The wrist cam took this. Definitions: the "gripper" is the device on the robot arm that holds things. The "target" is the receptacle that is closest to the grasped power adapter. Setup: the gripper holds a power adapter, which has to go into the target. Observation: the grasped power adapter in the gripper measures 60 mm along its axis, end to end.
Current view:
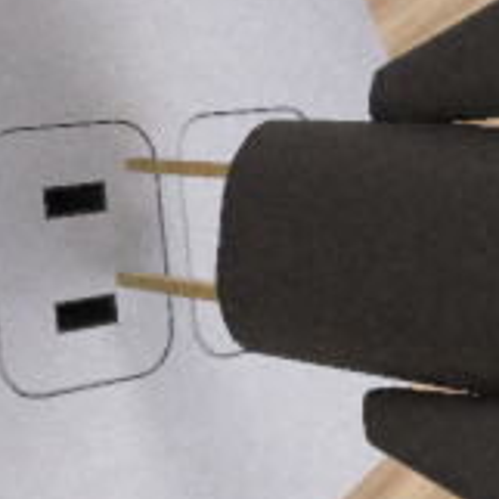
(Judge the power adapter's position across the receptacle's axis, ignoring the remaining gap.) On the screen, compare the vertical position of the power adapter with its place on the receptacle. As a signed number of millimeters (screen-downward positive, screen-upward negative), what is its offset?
-3.7 mm
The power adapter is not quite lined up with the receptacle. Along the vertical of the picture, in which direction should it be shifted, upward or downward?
Downward
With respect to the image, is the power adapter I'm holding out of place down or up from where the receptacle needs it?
up
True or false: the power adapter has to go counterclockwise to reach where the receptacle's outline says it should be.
True.
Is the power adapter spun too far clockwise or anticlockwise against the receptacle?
clockwise
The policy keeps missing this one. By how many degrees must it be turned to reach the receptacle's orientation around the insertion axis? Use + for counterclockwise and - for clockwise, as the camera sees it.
8.7°
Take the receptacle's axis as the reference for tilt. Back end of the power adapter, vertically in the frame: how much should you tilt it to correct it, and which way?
6.0°, up
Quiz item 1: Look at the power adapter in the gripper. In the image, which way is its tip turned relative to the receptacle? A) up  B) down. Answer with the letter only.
A
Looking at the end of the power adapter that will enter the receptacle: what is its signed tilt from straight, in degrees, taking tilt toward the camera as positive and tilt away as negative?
12.7°
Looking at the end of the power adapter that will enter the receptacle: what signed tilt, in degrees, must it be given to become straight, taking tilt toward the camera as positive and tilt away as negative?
-12.7°
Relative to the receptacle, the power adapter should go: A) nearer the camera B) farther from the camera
A
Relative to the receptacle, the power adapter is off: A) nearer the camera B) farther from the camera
B
